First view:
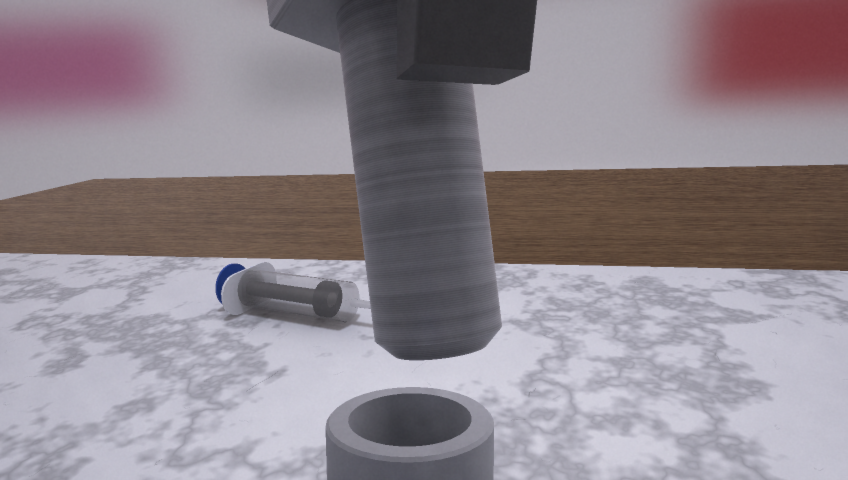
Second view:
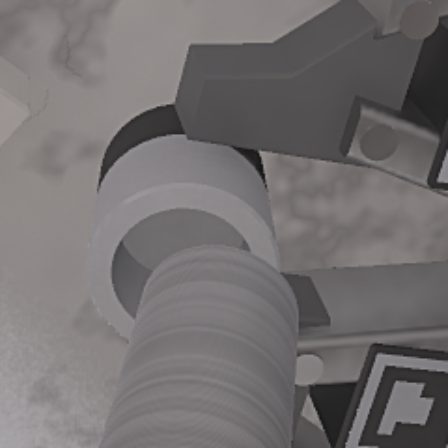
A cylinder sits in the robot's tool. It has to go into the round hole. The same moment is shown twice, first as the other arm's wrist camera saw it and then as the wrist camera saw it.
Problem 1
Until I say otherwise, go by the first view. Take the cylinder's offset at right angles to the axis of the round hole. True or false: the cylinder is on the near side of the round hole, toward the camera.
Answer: True

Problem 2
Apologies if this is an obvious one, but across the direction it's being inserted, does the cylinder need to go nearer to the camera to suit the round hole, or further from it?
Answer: further

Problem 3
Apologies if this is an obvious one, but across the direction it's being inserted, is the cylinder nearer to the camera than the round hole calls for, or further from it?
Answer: nearer

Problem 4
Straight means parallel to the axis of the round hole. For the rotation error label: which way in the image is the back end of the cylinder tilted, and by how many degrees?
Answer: Left, 7°

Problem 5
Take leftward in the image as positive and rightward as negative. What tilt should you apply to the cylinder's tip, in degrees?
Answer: 7°

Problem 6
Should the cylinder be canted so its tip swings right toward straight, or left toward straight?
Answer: Left

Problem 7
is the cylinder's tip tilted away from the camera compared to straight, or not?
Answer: no

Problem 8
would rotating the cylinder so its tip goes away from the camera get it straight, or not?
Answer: yes

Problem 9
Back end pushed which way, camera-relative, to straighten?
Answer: Toward the camera.

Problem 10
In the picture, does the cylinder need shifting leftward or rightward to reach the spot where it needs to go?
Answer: It needs shifting leftward.
